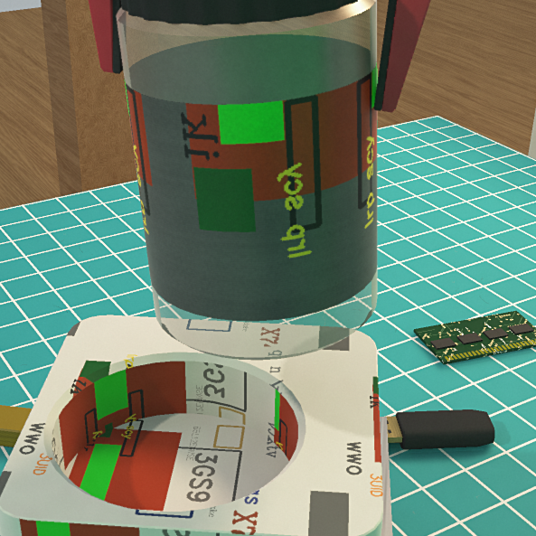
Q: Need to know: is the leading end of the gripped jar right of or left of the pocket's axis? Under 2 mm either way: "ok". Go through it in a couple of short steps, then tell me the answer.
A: Bottom at [266, 305], pocket at [175, 422]
Gap along the axis ≈ 33.7 mm
Pushed straight in, it lands at [264, 405]
Its miss has a component of 88.5 px right
Scale that way ≈ 3.48 px/mm
Offset = 88.5 / 3.48 = 25.4 mm
=> right
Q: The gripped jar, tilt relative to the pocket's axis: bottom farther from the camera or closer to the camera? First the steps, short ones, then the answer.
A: Bottom at [266, 305]
50 mm back along its center line: [254, 128]
If it were straight, that would be at [269, 130]
The difference has a component of 2.0 px farther from the camera
At about 1.42 px/mm, that's 2.0 / 1.42 = 1.4 mm
Its rear end leans asin(1.4 / 50) = 2° that way, so its bottom points closer to the camera
=> closer
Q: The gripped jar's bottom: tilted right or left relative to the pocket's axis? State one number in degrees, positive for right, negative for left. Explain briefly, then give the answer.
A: Bottom at [266, 305]
50 mm back along its center line: [254, 128]
If it were straight, that would be at [269, 130]
The difference has a component of 14.6 px left
At about 4.04 px/mm, that's 14.6 / 4.04 = 3.6 mm
Its rear end leans asin(3.6 / 50) = 4° that way, so its bottom points right
=> 4
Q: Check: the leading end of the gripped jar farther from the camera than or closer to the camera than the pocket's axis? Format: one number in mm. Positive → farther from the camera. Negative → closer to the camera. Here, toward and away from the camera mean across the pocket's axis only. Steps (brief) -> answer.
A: Bottom at [266, 305], pocket at [175, 422]
Gap along the axis ≈ 33.7 mm
Pushed straight in, it lands at [264, 405]
Its miss has a component of 16.4 px farther from the camera
Scale that way ≈ 2.08 px/mm
Offset = 16.4 / 2.08 = 7.9 mm
=> 7.9
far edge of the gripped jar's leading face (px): [261, 260]
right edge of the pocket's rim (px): [298, 421]
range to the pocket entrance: 28.0 cm
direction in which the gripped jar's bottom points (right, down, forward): [0.06, 0.87, 0.49]
